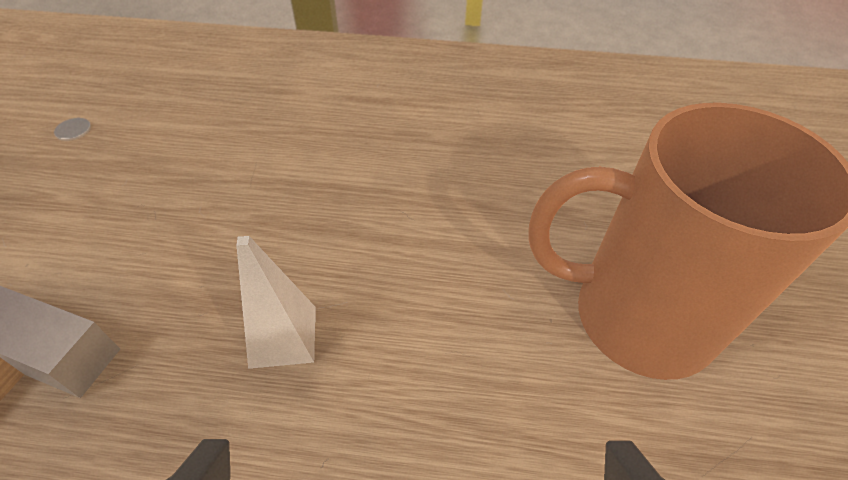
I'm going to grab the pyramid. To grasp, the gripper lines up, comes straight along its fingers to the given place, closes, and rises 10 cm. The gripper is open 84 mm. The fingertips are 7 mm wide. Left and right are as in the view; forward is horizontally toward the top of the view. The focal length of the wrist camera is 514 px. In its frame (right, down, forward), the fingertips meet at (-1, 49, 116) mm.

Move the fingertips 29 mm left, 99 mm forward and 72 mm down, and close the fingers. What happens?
A finger hits the pyramid on the way in.

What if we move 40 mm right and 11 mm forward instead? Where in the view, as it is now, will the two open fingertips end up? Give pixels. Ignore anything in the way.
(409, 411) and (760, 413)

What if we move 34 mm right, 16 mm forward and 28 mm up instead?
(377, 335) and (790, 337)

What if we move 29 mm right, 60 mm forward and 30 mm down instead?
(380, 302) and (624, 304)
